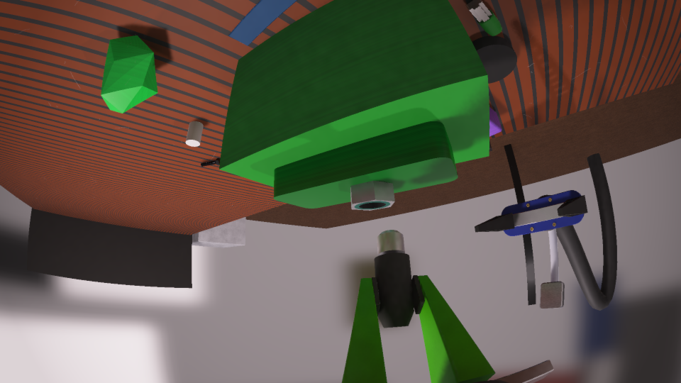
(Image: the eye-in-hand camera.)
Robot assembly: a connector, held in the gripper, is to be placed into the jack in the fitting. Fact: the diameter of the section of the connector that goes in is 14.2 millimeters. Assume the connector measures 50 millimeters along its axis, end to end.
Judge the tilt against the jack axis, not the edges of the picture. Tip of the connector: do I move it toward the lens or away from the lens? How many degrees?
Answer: Toward the lens, 16°
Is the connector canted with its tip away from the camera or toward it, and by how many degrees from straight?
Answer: Tip away from the camera, 16°
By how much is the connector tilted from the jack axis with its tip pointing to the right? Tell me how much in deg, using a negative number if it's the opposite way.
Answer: 0
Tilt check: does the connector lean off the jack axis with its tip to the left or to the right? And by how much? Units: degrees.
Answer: 0 deg
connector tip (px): [389, 233]
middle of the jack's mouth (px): [372, 205]
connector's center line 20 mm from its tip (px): [392, 269]
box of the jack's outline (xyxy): [359, 202, 385, 208]
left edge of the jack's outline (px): [359, 206]
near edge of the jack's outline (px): [371, 202]
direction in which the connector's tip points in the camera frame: [0.00, -0.85, 0.53]
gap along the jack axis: 1.62 cm
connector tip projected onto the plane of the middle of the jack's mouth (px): [387, 204]
